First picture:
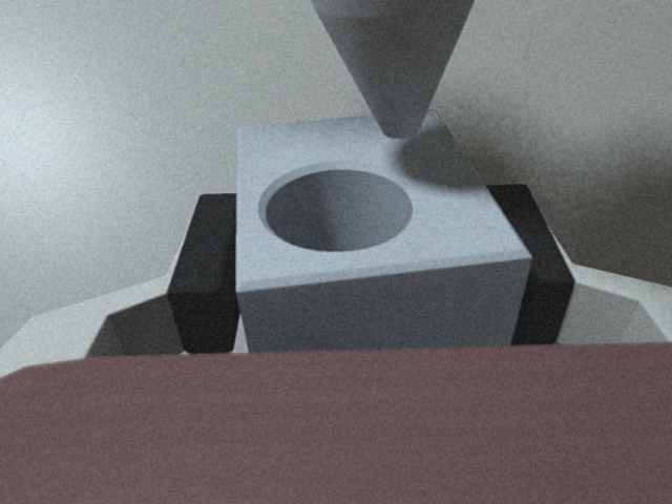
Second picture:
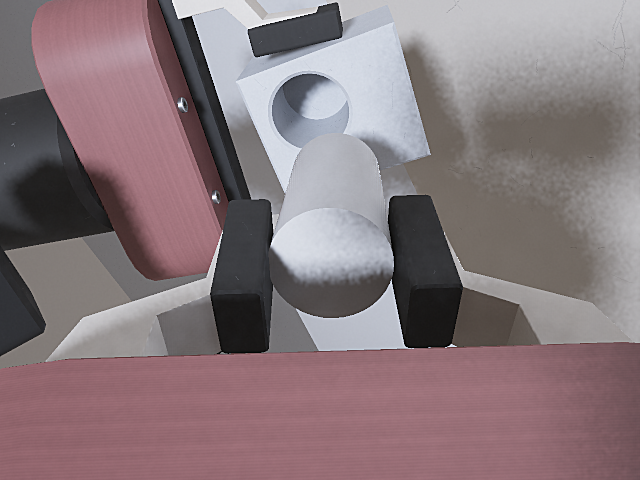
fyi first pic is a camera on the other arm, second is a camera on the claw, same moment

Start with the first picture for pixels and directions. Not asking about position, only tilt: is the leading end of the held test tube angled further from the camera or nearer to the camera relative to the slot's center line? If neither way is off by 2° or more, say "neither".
neither

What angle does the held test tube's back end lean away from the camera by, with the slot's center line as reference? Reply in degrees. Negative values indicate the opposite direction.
1

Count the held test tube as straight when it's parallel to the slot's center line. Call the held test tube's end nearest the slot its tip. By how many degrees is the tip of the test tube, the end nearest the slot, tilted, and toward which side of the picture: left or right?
5° to the right

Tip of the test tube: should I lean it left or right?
Left.

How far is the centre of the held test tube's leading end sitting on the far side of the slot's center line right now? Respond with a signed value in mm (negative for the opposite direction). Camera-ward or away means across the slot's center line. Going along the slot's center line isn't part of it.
7.7

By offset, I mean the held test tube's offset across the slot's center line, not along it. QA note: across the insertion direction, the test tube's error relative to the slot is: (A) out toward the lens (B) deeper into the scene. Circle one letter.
B

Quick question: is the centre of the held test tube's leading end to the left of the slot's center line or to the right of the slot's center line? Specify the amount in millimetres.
right, 10.7 mm

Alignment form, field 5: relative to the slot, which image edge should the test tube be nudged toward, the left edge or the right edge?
Left edge
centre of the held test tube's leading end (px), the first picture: (400, 130)
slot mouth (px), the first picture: (338, 201)
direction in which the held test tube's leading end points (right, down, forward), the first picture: [0.11, 0.78, 0.62]
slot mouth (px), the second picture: (310, 114)
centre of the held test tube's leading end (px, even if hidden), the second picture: (337, 152)
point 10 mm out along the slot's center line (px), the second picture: (307, 124)
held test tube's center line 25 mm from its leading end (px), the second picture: (335, 179)
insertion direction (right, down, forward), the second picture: [0.05, -0.53, 0.85]
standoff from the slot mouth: 9.5 mm
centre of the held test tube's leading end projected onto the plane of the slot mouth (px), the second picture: (338, 141)
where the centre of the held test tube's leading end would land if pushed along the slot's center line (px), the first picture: (398, 177)
